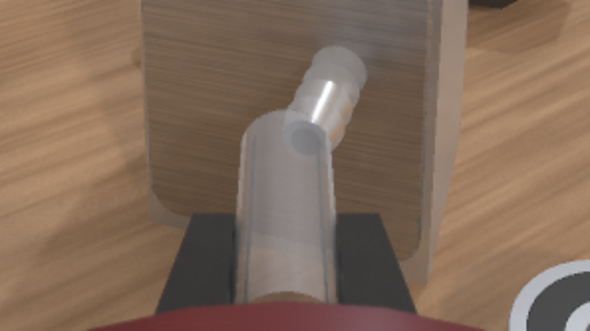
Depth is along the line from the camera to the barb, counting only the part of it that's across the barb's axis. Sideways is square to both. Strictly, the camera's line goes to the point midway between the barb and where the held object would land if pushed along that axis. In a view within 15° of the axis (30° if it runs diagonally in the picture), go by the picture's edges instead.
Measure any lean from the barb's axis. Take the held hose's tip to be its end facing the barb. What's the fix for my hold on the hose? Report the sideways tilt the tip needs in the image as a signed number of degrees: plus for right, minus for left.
16°
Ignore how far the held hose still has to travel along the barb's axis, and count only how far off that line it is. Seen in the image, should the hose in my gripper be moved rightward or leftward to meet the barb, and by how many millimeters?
Rightward, 2.5 mm
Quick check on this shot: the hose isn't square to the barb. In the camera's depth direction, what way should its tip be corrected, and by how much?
Toward the camera, 7°
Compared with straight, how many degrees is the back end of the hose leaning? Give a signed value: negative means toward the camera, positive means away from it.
-7°
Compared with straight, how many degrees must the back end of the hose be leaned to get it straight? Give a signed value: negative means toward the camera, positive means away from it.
+7°
